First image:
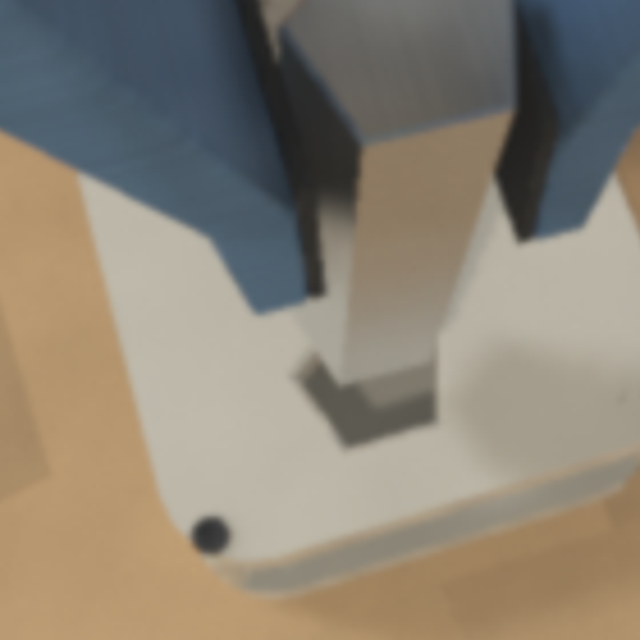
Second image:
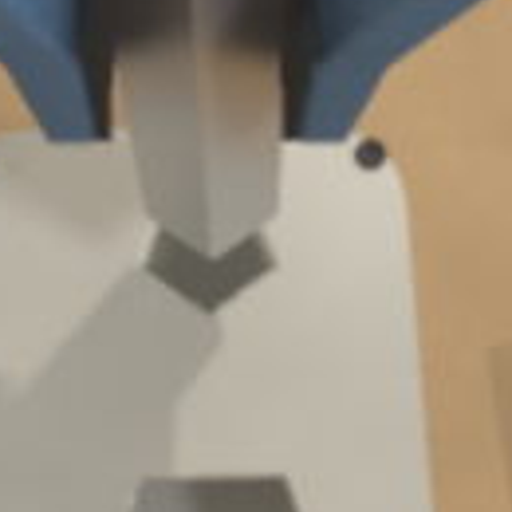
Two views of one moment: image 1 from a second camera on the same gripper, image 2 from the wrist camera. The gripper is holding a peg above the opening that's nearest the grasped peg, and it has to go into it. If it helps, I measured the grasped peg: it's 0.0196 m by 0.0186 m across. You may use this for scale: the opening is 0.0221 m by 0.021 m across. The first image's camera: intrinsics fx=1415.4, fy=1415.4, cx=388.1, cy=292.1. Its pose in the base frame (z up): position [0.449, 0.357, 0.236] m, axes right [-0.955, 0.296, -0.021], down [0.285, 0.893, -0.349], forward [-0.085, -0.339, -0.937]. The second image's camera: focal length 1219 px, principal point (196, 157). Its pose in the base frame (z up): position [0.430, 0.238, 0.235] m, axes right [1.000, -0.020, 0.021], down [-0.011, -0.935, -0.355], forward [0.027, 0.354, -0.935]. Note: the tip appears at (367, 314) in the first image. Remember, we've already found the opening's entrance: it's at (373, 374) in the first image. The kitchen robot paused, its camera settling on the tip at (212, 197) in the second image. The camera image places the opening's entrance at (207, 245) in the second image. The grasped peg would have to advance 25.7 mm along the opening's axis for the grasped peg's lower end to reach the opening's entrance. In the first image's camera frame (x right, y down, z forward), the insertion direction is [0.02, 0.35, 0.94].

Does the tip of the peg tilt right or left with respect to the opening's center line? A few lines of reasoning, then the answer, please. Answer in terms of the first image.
Tip at (367, 314)
50 mm back along its center line: (389, 164)
If it were straight, that would be at (349, 141)
The difference has a component of 37.1 px right
At about 10.39 px/mm, that's 37.1 / 10.39 = 3.6 mm
Its rear end leans asin(3.6 / 50) = 4° that way, so its tip points left
Answer: left

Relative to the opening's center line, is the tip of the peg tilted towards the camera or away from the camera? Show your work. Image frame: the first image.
If it were straight, the peg would be seen about 20° from end-on
It's seen about 17° from end-on
Its rear end leans 20 - 17 = 3° towards the camera, so its tip points away from the camera
Answer: away
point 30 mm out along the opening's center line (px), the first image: (366, 304)
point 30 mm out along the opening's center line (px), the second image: (213, 186)
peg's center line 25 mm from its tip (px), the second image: (206, 122)
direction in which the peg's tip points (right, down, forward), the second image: [0.04, 0.42, 0.91]
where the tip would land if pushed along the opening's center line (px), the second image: (207, 246)
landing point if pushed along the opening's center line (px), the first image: (373, 373)
